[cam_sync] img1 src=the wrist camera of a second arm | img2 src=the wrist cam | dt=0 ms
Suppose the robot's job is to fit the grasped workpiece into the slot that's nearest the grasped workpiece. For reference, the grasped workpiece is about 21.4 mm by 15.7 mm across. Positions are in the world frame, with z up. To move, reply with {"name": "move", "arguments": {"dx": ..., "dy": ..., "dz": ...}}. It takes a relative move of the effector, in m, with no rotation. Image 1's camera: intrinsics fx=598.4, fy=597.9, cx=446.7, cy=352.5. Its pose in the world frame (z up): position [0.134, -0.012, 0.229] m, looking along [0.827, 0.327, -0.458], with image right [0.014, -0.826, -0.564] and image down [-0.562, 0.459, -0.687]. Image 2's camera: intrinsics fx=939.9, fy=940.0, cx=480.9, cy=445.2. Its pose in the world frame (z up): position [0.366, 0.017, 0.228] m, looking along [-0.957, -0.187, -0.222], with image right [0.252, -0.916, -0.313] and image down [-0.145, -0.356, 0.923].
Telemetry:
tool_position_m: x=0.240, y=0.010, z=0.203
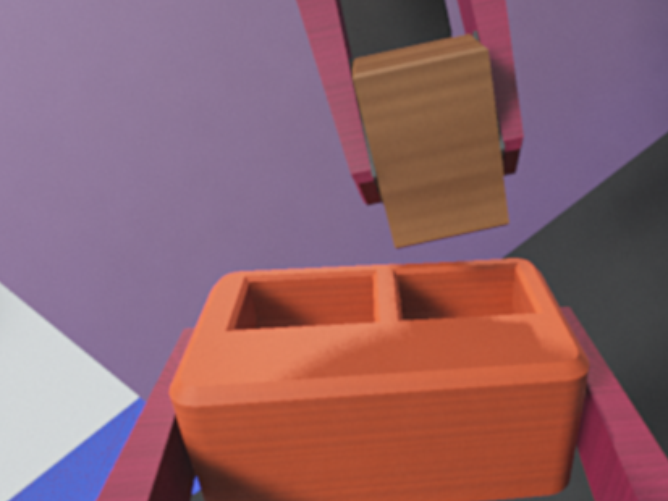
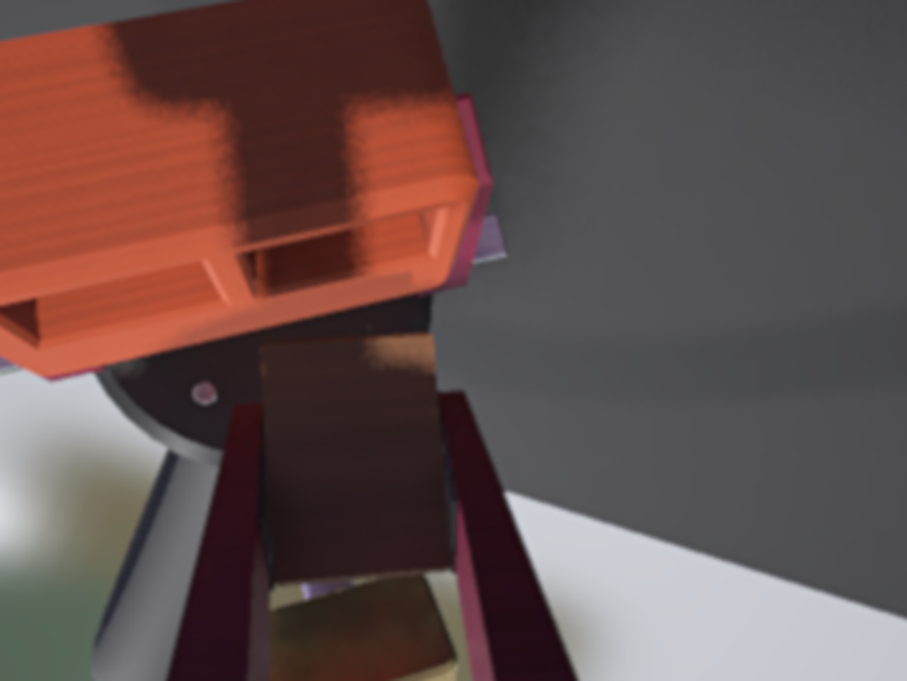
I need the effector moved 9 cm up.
{"name": "move", "arguments": {"dx": 0.000, "dy": 0.000, "dz": 0.090}}

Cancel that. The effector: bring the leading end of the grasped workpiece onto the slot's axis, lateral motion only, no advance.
{"name": "move", "arguments": {"dx": -0.003, "dy": -0.003, "dz": -0.002}}
